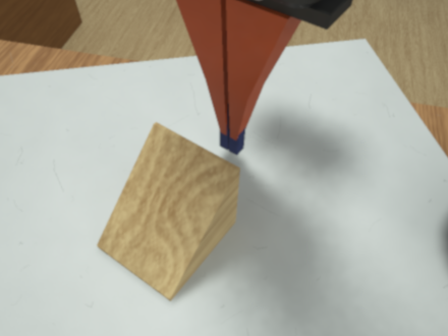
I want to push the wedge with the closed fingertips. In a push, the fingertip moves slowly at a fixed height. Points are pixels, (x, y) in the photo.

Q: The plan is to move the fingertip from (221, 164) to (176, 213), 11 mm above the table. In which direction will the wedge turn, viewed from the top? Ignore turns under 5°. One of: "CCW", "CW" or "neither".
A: neither
